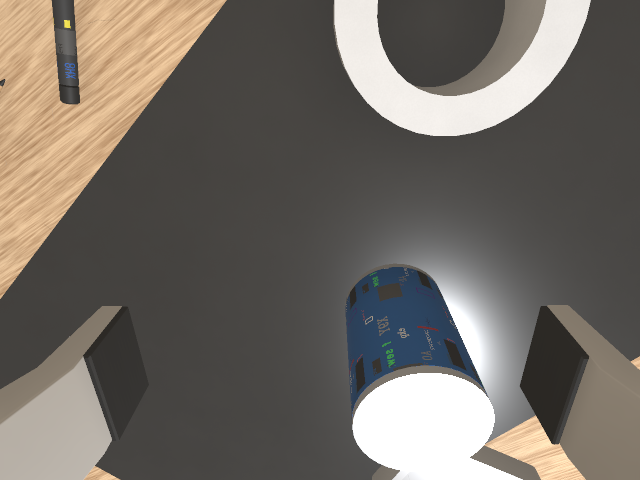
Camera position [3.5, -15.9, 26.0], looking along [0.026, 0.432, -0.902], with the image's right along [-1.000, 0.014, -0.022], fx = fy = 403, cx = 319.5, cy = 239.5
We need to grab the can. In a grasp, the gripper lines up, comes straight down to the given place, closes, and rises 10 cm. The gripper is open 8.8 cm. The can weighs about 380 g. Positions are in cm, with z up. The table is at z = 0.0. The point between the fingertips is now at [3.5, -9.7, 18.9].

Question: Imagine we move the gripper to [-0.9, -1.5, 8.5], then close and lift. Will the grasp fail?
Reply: Yes.

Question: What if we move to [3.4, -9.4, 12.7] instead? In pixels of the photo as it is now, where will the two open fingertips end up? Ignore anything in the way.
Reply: [214, 243] and [453, 241]

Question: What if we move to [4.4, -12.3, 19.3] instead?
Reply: [51, 257] and [516, 255]
